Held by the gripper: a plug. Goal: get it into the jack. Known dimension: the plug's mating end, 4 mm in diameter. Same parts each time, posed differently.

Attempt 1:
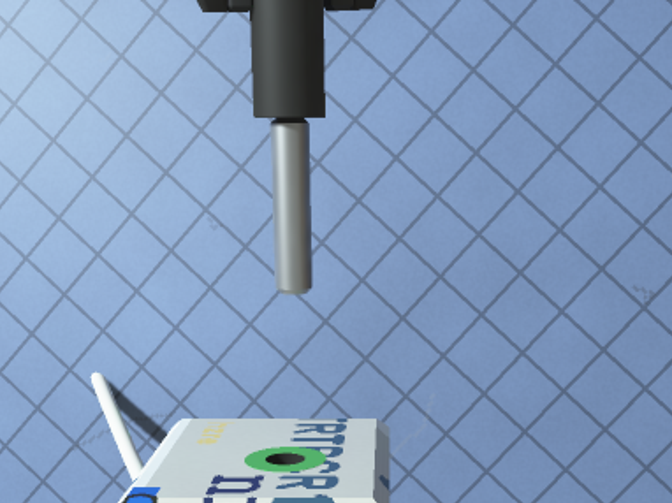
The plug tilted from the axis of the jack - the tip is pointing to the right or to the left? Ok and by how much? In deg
0°

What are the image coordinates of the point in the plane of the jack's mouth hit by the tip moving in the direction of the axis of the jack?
[298, 461]

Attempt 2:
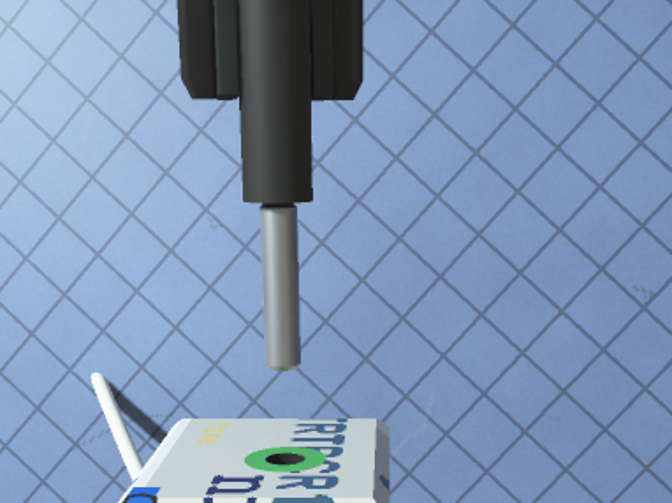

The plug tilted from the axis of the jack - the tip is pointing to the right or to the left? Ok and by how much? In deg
0°

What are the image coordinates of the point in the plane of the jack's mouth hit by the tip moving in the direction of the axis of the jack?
[285, 459]

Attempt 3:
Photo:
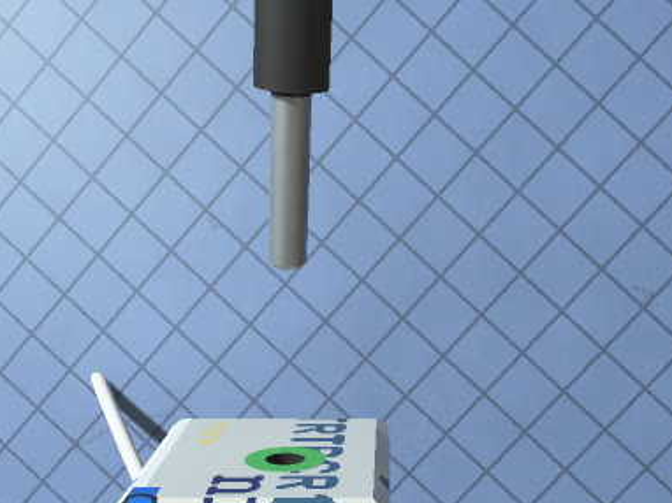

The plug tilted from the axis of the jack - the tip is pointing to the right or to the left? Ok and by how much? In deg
3° left

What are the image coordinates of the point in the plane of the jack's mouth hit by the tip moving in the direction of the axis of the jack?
[292, 466]

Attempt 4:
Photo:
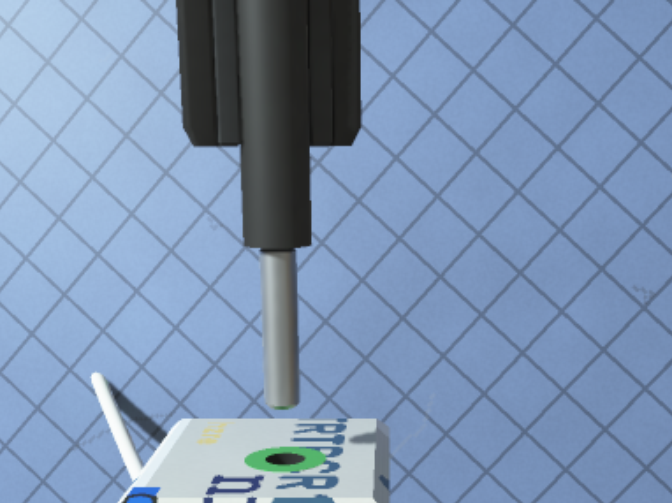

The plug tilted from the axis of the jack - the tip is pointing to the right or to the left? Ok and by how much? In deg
0°

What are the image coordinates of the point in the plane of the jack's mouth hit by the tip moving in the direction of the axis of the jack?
[283, 455]
